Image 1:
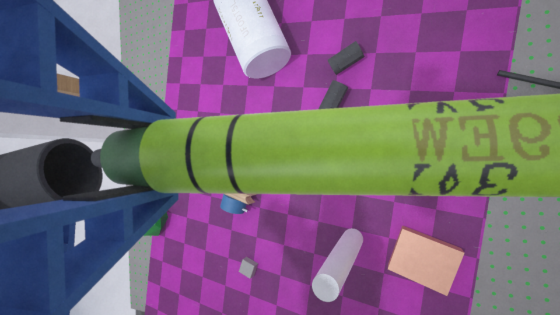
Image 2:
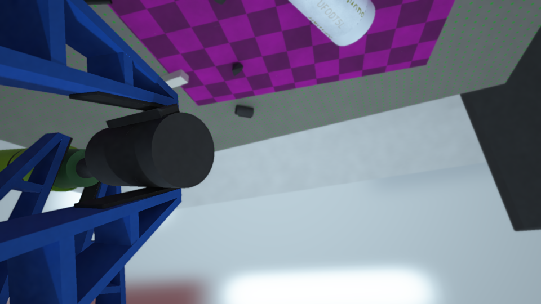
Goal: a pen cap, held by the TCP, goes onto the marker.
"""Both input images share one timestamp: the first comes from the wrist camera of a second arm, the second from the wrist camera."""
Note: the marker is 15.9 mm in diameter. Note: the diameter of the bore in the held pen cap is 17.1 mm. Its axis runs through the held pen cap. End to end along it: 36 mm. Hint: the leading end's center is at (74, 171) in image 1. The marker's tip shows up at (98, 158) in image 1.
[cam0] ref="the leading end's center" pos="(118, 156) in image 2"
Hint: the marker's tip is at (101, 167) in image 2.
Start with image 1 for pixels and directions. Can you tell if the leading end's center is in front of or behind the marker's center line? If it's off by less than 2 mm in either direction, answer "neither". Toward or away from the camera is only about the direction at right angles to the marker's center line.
Behind
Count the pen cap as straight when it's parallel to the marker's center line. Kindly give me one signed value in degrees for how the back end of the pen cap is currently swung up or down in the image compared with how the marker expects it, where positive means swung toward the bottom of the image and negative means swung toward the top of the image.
+10°
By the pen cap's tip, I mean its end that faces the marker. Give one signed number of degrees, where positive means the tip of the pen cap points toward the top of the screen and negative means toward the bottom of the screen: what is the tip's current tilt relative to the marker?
10
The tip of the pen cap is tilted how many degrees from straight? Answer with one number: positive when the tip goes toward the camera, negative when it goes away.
-3°
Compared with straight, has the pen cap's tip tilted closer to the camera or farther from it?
Farther from the camera.
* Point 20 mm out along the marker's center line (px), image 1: (43, 159)
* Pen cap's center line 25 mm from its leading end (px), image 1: (9, 186)
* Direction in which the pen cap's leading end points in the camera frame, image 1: [0.96, -0.20, -0.20]
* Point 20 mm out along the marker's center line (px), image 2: (140, 167)
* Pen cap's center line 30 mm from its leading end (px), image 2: (172, 151)
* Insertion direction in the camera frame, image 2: [-0.92, 0.03, 0.39]
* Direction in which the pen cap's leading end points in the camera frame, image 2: [-0.83, 0.06, 0.55]
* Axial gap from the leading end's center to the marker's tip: 12 mm
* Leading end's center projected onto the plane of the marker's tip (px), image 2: (94, 157)
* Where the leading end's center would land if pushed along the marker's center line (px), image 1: (108, 170)
